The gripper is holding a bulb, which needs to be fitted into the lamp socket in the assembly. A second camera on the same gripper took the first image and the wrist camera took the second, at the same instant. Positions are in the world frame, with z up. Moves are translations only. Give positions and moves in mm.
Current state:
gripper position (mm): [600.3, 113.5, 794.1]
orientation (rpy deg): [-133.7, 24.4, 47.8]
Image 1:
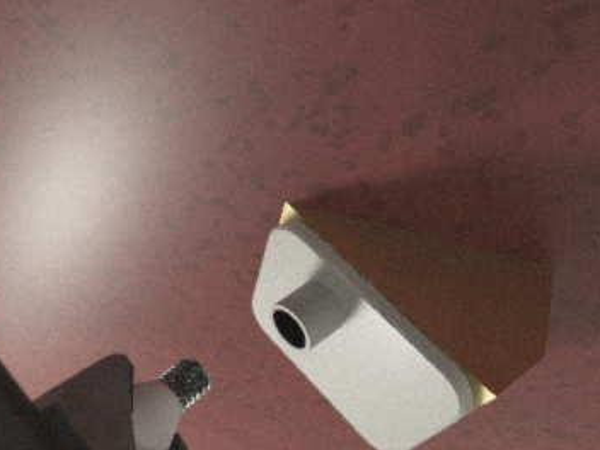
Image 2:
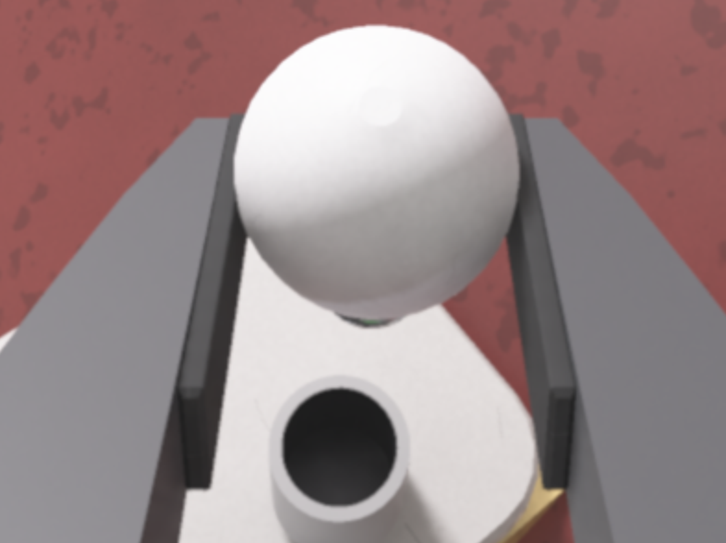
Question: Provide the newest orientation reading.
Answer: [-133.7, 24.4, 47.8]

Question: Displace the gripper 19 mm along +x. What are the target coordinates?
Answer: [619.3, 113.5, 794.1]
